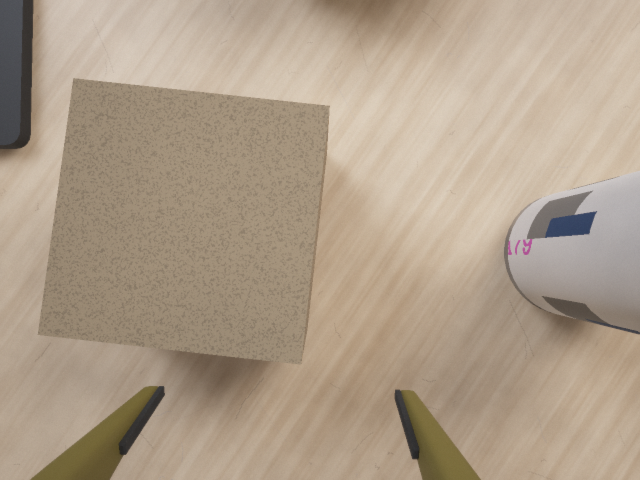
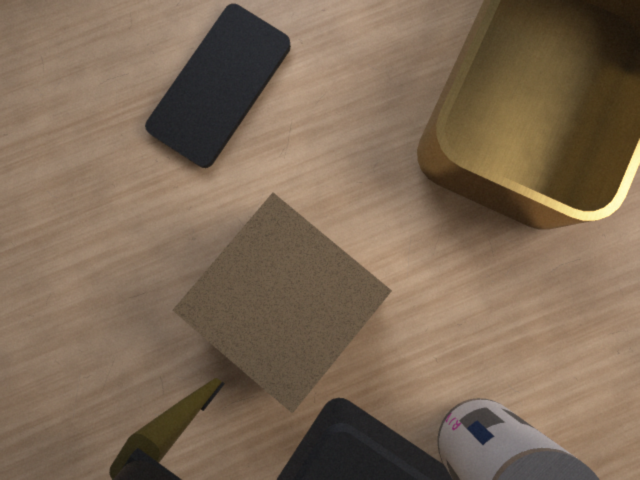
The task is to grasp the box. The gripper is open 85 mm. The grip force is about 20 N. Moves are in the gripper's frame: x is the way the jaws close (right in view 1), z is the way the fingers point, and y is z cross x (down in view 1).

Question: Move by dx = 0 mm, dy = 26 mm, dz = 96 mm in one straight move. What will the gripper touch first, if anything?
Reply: The table

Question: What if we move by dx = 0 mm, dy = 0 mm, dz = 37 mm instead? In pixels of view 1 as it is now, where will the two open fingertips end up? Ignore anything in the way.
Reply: (196, 342) and (380, 345)

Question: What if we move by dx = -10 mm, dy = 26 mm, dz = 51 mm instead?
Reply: (188, 374) and (354, 377)

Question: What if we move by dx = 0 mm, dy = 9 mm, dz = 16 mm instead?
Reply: (182, 385) and (386, 388)

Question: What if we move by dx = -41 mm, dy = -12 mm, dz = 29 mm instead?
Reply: (96, 324) and (290, 326)
